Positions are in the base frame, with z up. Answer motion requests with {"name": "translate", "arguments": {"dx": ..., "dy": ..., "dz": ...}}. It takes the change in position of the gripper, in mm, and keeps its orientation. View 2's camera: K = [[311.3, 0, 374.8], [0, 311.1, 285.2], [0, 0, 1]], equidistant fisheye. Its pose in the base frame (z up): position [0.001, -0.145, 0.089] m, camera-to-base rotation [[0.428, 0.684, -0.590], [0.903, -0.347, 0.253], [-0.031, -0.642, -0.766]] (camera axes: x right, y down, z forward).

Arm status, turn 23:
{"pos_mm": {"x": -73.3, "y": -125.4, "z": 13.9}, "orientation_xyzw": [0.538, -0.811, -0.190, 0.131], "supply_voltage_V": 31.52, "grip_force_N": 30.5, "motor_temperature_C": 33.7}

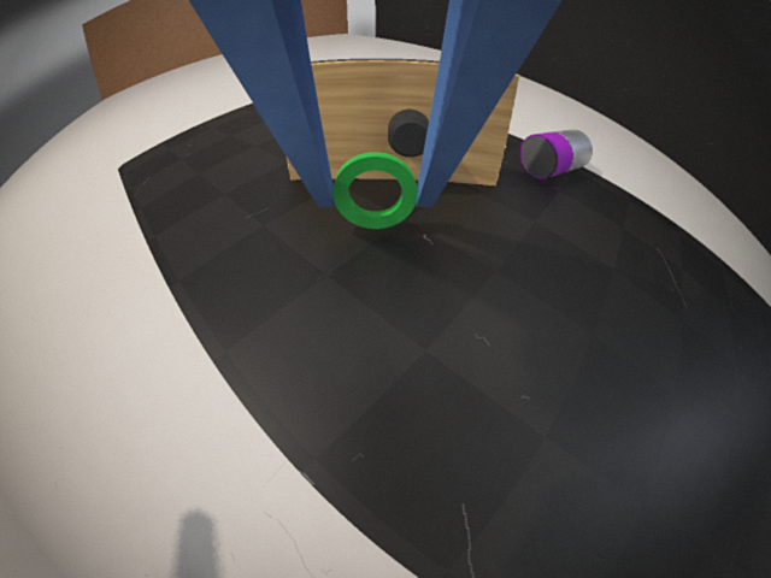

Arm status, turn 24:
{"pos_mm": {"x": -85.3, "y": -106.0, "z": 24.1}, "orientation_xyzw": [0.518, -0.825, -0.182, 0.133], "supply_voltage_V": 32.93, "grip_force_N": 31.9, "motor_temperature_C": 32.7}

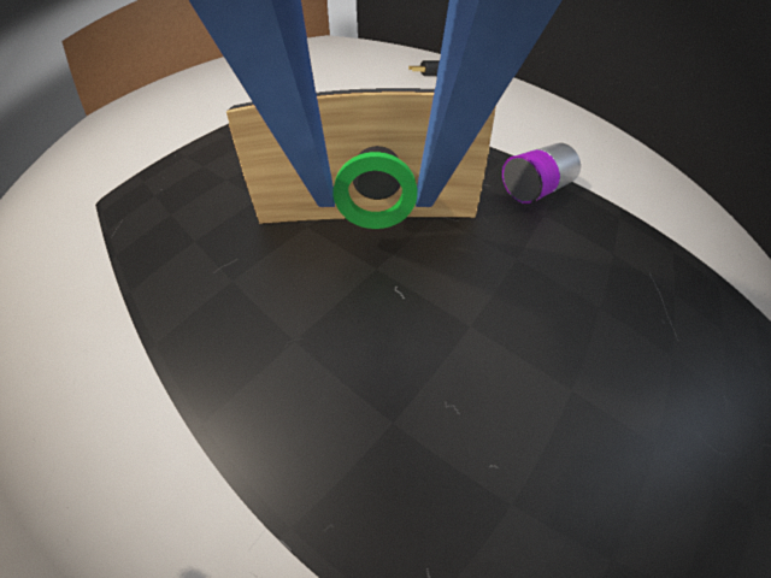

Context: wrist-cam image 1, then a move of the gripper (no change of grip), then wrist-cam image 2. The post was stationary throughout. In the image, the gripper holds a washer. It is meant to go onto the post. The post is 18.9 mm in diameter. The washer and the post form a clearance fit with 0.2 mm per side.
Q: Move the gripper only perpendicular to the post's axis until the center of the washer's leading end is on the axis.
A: {"name": "translate", "arguments": {"dx": 0.3, "dy": 0.7, "dz": 0.1}}
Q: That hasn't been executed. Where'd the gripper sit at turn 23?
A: {"x": -73.3, "y": -125.4, "z": 13.9}
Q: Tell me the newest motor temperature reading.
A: 32.7 C
